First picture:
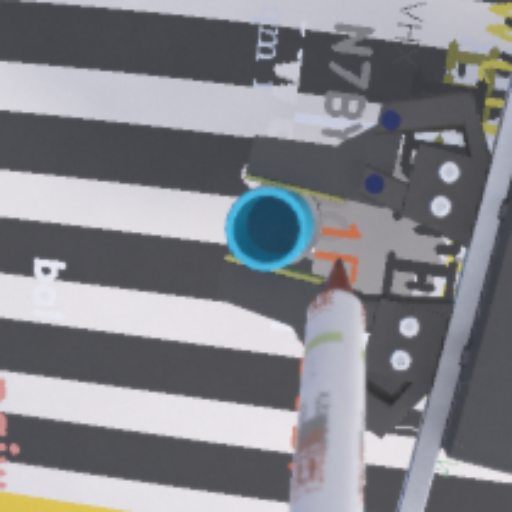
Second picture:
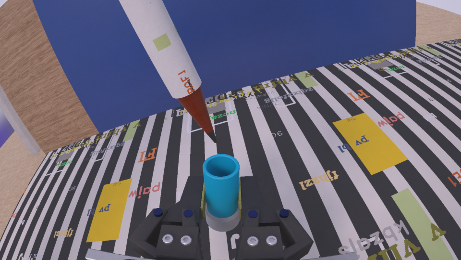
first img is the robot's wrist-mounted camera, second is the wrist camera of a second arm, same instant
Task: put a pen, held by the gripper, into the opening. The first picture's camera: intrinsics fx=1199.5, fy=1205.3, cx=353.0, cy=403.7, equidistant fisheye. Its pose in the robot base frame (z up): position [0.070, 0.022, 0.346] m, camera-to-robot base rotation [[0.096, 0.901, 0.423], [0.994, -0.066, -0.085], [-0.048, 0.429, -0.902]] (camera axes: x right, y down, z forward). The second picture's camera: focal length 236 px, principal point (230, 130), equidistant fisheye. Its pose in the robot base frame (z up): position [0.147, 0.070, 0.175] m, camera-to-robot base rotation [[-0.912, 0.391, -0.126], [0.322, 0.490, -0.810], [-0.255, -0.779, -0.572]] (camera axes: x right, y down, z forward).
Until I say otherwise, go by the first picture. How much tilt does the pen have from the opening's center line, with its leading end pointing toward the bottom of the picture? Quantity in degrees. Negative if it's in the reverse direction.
-21
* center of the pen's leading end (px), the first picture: (339, 260)
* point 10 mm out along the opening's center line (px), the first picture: (261, 230)
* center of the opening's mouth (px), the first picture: (265, 228)
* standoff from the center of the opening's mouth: 2.8 cm
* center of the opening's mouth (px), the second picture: (221, 165)
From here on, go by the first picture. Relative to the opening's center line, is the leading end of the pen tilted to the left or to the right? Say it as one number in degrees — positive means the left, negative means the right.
0
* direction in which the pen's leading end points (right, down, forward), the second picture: [0.34, 0.72, 0.60]
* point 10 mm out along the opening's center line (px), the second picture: (220, 149)
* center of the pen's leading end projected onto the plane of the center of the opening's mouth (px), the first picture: (342, 252)
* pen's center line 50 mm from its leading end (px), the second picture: (146, 11)
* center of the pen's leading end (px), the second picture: (215, 142)
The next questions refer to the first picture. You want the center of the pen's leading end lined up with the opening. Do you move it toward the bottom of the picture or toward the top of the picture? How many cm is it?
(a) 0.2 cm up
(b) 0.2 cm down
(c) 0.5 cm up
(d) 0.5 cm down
c
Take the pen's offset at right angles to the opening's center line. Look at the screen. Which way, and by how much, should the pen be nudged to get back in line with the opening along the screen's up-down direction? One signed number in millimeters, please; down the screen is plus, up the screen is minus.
-5 mm
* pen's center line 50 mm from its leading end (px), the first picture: (332, 392)
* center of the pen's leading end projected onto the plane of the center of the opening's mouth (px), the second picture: (218, 192)
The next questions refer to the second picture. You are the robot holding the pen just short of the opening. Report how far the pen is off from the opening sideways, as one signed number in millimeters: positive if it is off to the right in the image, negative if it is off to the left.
-2 mm
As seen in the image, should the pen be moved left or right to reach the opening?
Right
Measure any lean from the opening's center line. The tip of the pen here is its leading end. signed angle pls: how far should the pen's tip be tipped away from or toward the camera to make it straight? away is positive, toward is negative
-4°
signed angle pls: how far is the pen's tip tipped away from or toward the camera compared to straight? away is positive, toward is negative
+4°
